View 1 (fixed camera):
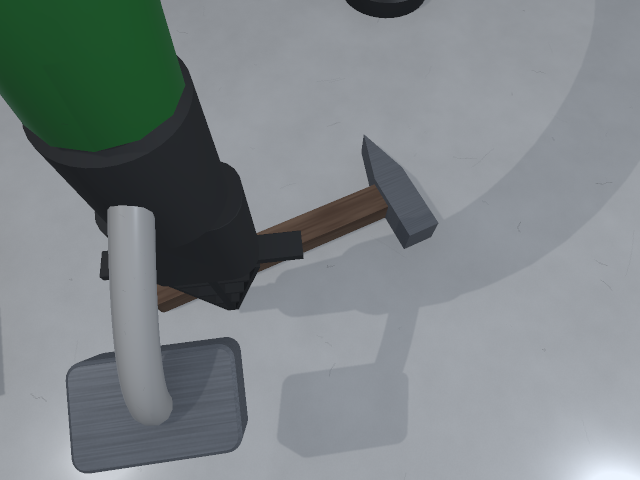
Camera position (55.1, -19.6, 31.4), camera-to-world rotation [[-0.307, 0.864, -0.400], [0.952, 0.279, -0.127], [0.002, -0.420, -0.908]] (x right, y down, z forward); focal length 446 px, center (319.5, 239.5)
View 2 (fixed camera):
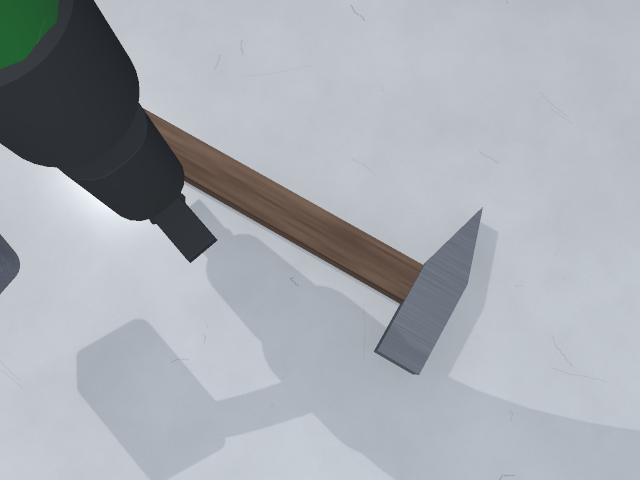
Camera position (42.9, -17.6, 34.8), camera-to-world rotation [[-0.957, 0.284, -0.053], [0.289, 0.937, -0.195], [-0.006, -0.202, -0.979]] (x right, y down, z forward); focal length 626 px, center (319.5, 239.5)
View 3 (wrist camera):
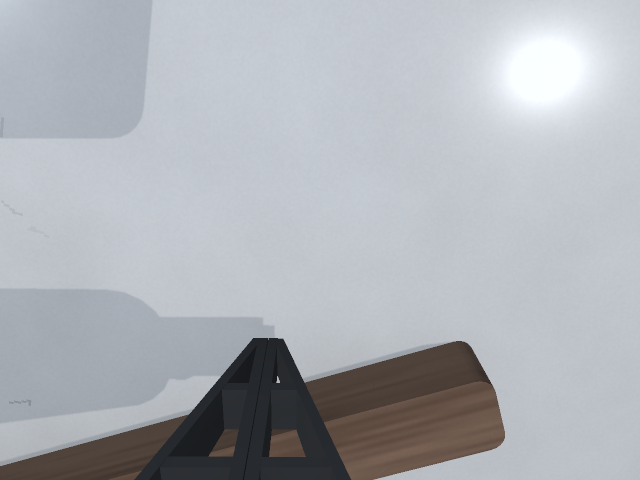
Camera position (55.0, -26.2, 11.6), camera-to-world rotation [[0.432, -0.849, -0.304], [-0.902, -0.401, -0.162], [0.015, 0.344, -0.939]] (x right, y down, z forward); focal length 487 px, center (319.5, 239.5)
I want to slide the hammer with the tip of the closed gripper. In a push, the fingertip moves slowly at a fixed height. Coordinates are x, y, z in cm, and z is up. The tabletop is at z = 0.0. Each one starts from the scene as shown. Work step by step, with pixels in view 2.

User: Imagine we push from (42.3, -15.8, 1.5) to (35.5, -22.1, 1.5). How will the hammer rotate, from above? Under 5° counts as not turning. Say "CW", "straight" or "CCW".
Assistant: Center of mass: (410, 289)
Path: (345, 398) to (429, 247)
Looking along the push, its line passes 0.2 cm left of the center of mass.
That leaves almost no lever to turn it.
Answer: straight

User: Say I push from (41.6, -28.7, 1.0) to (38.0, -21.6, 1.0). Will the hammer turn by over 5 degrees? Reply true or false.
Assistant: Center of mass: (410, 289)
Path: (289, 168) to (389, 270)
Looking along the push, its line passes 0.1 cm right of the center of mass.
The fingertip meets that side 74° from head-on, so it slides along it, and the force ends up right of the center of mass.
That turns it counterclockwise.
Answer: true

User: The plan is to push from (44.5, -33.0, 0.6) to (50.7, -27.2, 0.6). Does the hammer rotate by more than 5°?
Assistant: Center of mass: (410, 289)
Path: (221, 117) to (140, 242)
Looking along the push, its line passes 14.3 cm right of the center of mass.
Pushing on the right turns it counterclockwise.
Answer: Yes.

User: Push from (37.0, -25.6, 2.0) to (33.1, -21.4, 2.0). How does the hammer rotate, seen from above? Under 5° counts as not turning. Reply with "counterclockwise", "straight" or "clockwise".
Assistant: Center of mass: (410, 289)
Path: (385, 191) to (479, 245)
Looking along the push, its line passes 3.8 cm left of the center of mass.
Pushing on the left turns it clockwise.
Answer: clockwise
